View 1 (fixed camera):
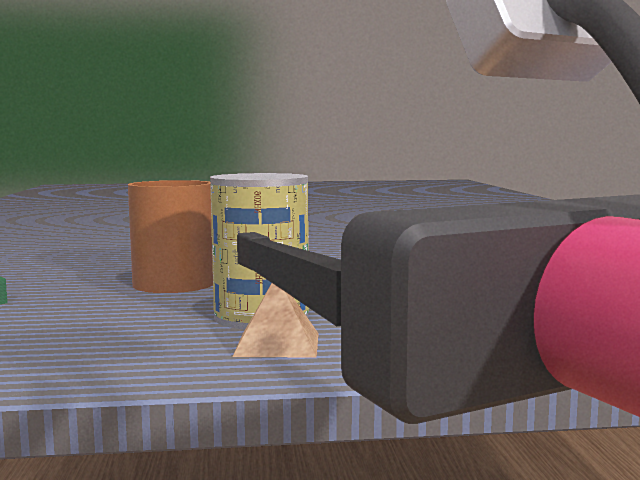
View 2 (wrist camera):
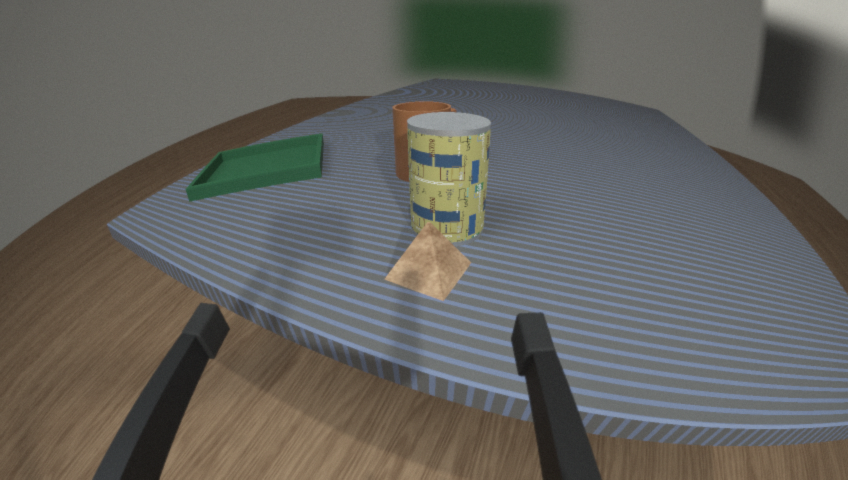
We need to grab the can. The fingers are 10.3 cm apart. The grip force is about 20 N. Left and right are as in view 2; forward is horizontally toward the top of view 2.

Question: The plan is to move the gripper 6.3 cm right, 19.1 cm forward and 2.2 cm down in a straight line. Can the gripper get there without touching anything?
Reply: Yes.
